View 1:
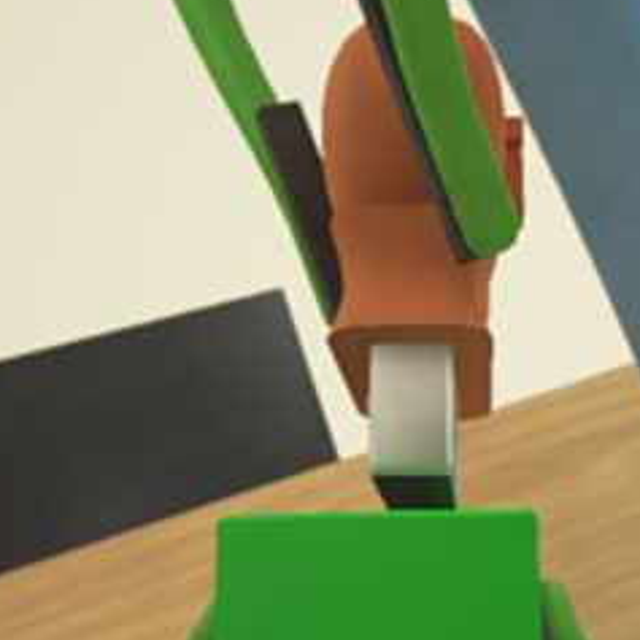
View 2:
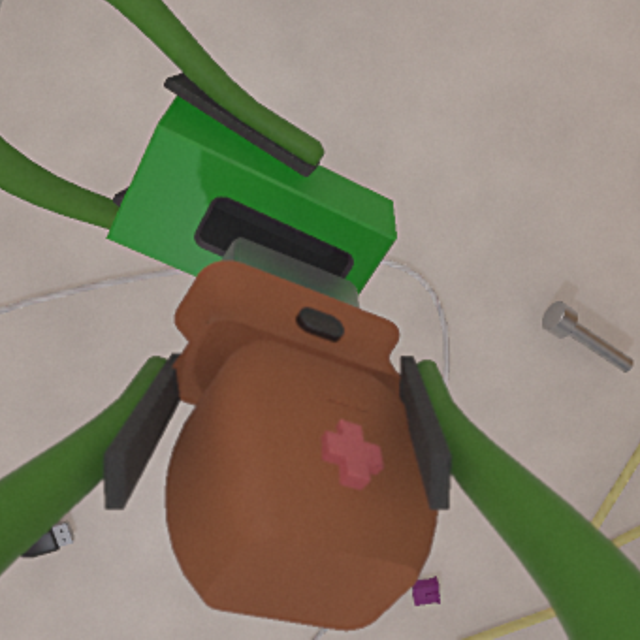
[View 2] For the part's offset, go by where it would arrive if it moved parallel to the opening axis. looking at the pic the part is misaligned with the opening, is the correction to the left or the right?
to the left

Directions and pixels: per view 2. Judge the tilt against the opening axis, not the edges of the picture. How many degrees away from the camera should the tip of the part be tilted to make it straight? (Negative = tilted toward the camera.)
3.5°

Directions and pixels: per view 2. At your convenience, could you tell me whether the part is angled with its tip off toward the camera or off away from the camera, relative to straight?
Toward

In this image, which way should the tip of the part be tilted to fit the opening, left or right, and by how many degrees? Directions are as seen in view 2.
Right, 8.3 degrees

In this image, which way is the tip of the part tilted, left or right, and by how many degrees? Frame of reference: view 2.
Left, 8.3 degrees

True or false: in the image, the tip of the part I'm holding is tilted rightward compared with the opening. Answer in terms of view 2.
False

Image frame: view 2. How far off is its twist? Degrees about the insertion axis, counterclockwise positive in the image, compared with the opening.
-3.0

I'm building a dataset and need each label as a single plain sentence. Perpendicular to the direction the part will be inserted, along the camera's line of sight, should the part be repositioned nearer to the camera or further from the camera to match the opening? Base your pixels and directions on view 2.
It should be repositioned nearer to the camera.

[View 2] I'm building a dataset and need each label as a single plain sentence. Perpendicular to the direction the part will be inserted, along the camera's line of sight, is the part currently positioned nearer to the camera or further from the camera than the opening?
It is positioned further from the camera.

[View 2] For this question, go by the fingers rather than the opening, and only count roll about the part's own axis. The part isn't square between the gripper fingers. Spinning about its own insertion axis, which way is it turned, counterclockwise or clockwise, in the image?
clockwise
